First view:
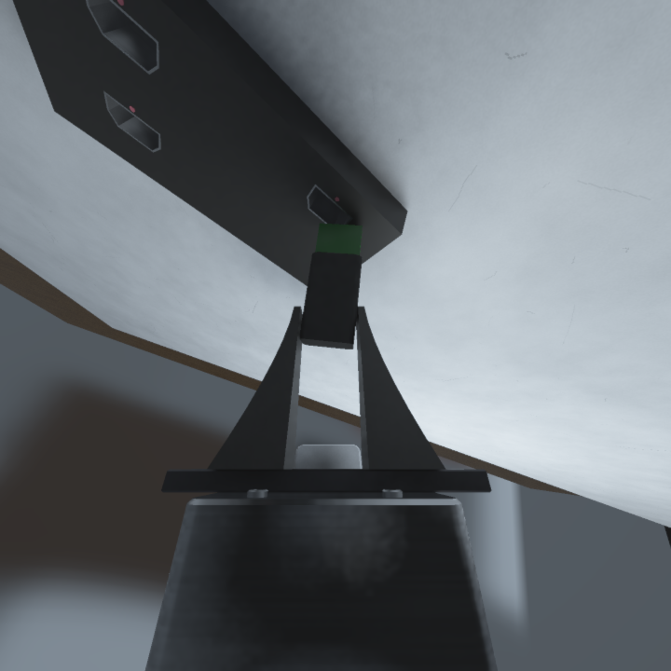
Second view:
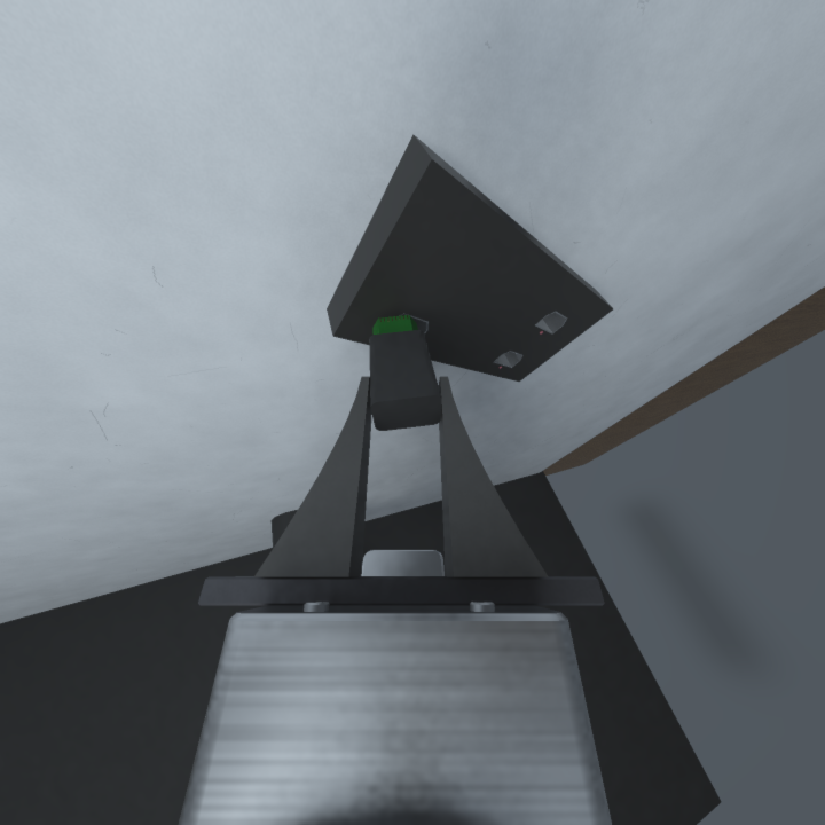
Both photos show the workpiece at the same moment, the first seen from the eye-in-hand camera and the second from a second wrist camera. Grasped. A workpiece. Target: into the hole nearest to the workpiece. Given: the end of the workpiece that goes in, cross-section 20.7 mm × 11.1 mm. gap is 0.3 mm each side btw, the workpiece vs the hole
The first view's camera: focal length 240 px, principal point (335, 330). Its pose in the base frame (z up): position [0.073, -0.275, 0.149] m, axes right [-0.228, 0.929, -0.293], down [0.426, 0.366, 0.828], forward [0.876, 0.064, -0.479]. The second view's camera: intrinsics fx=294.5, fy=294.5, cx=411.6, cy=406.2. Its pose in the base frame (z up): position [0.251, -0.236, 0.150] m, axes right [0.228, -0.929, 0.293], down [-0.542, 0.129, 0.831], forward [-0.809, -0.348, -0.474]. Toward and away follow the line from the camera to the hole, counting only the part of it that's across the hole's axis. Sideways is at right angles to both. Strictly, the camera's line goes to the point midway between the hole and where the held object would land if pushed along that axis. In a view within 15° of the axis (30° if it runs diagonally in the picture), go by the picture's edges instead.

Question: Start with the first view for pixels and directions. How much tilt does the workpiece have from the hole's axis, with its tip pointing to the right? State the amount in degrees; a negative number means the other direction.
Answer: -15
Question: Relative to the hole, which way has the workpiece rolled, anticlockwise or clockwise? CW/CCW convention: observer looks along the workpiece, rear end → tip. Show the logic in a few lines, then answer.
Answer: Across its tip, its midline runs from (320, 230) to (361, 232)
Matched to the hole, that would run from (323, 222) to (357, 240)
So it's rolled about 36° anticlockwise
Answer: anticlockwise
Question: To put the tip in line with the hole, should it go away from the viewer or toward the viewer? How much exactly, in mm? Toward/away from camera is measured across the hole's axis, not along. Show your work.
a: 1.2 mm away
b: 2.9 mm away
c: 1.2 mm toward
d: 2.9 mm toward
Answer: The first view: tip at (341, 231), hole at (327, 211)
The second view: tip at (394, 326), hole at (409, 327)
Let g be the gap along the axis, d the offset away from the first view's camera, and s the offset to the right in the first view
s ≈ 10.4 mm
In the first view it looks 4.4 mm out along the axis: 0.61 g + 0.79 d - 0.05 s = 4.4
In the second view it looks -2.7 mm out along the axis: 0.74 g - 0.53 d - 0.42 s = -2.7
Solving: g = 4.3 mm, d = 2.9 mm
Answer: d
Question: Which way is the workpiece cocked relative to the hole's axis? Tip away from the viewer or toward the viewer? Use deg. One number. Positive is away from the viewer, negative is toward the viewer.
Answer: -11
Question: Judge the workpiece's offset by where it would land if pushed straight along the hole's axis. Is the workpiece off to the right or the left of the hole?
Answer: It's off to the right.
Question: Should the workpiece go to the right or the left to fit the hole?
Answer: It should go to the left.
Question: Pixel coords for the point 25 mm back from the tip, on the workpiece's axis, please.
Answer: (335, 276)
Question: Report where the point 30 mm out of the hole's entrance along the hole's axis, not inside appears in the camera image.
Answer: (306, 251)
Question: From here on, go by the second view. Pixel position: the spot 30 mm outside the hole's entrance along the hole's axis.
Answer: (428, 372)
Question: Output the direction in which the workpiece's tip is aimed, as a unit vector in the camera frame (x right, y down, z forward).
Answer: [-0.11, -0.70, 0.71]
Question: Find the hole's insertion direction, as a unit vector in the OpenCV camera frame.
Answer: [-0.29, -0.83, 0.47]
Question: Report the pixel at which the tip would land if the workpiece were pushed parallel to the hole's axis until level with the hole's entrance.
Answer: (392, 320)
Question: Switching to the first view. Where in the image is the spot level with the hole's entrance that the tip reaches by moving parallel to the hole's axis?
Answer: (343, 226)
